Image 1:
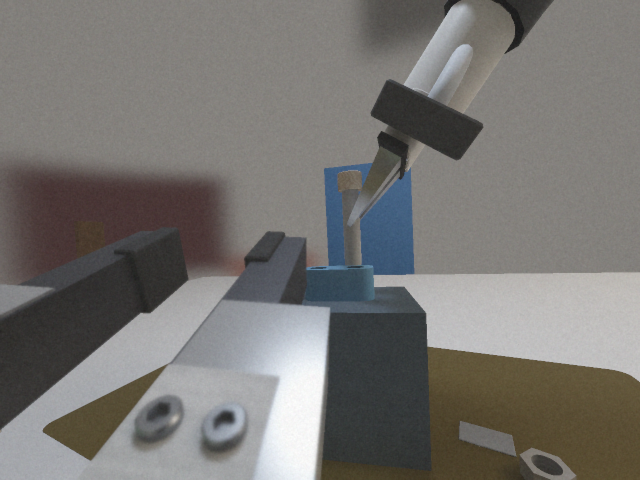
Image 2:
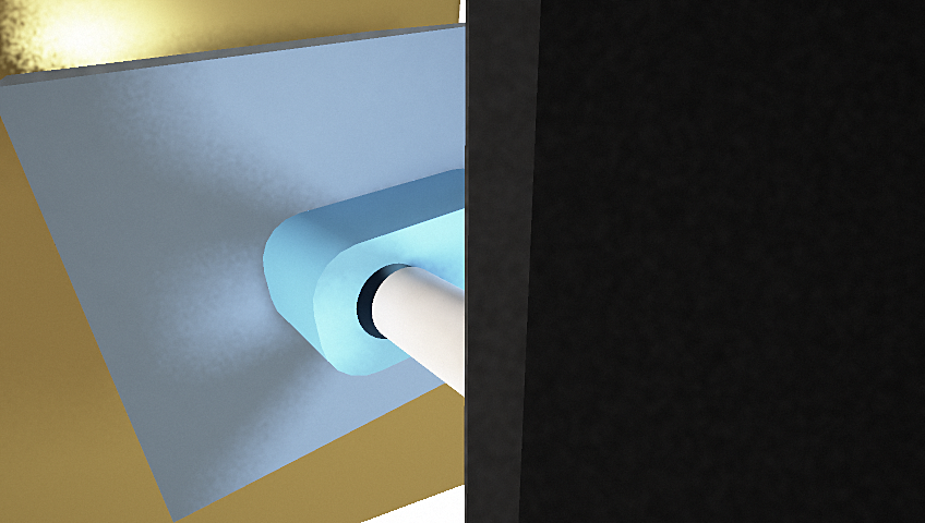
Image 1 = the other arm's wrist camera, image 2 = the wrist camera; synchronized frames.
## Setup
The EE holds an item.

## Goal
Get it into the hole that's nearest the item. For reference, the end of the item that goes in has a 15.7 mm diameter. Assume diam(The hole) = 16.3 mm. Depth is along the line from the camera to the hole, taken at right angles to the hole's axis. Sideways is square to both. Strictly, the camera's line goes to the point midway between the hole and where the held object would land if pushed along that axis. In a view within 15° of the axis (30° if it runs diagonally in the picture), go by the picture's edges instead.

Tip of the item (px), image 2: (406,303)
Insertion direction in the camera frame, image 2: [-0.59, -0.27, 0.76]

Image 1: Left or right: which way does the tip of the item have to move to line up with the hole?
Right

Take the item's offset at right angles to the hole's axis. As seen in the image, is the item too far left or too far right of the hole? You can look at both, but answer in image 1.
Too far left
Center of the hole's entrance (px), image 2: (392,301)

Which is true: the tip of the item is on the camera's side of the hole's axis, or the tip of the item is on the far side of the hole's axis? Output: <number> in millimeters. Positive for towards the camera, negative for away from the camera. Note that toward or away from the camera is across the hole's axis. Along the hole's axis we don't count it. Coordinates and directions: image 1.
0
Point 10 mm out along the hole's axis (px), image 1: (354,256)
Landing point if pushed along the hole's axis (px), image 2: (400,300)
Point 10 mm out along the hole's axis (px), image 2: (418,318)
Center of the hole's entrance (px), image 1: (355,267)
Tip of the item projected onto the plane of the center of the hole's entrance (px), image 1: (353,267)
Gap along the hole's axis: 2 mm
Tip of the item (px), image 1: (353,264)
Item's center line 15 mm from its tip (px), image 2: (448,330)
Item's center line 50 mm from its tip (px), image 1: (351,211)
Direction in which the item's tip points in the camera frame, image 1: [0.05, 1.00, 0.04]
